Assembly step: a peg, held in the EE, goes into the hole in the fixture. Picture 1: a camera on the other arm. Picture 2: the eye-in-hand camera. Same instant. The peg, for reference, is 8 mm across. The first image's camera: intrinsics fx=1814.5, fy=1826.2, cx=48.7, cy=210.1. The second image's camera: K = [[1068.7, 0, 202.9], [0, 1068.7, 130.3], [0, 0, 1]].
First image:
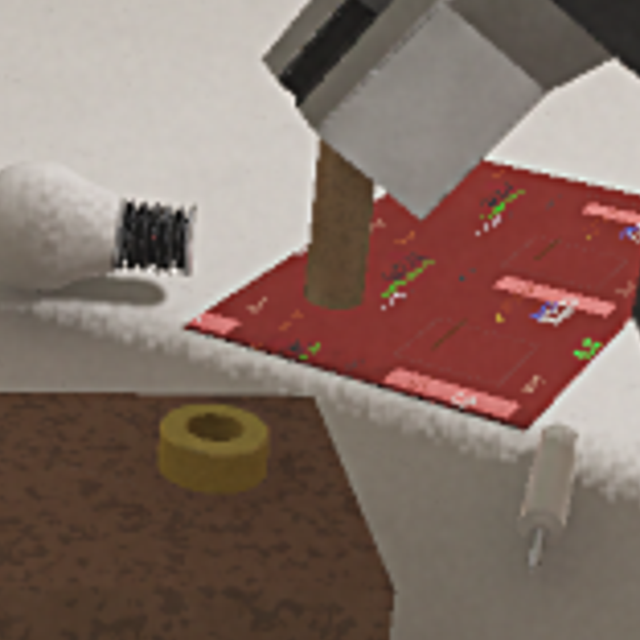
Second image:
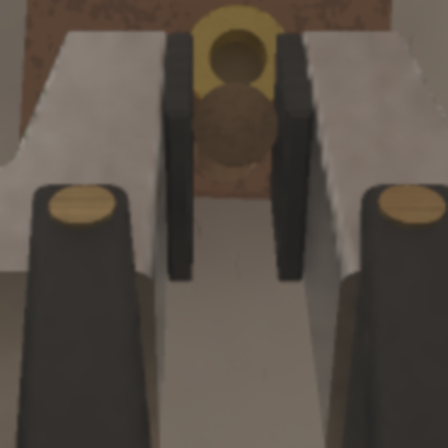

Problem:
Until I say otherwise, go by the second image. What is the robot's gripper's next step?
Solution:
Move the peg 2.0 mm right and 14.5 mm up in the image. Then guide it straight in.
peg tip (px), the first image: (333,297)
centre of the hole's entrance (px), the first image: (215,427)
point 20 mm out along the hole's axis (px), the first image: (225,296)
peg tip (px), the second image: (227,148)
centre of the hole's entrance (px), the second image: (238,57)
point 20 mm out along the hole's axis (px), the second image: (243,32)
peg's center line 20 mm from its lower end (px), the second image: (232,134)
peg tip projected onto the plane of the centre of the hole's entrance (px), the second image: (224,158)
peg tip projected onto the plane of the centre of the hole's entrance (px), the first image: (319,433)
